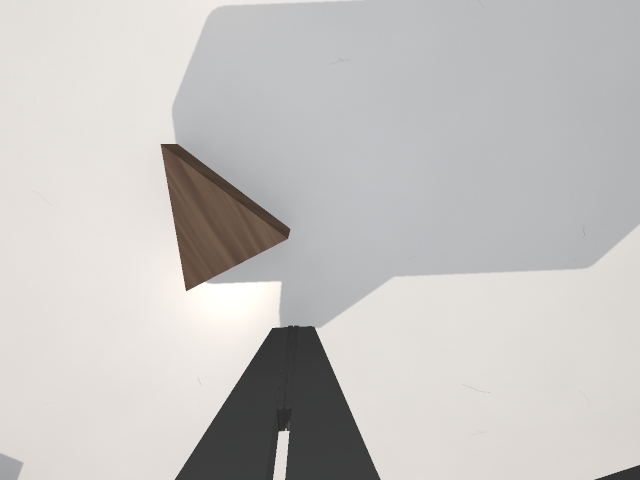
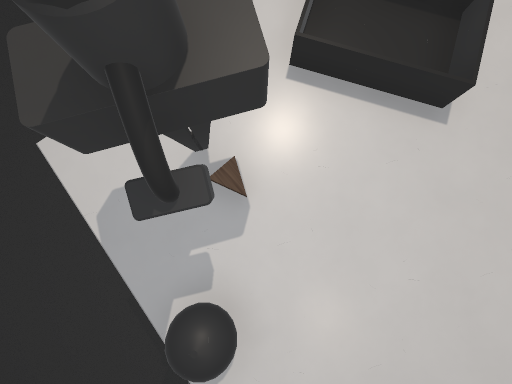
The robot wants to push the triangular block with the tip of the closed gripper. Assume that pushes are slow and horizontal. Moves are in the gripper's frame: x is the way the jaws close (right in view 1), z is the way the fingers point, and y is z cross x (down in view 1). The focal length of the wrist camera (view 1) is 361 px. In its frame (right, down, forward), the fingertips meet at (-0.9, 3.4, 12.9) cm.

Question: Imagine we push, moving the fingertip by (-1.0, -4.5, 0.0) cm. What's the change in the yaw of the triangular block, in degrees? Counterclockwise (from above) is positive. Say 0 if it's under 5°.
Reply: 31

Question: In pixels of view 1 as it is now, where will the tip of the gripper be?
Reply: (256, 210)

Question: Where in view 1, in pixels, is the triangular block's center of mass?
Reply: (217, 222)

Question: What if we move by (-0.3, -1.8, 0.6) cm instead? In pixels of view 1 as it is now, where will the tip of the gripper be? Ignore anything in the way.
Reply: (283, 280)
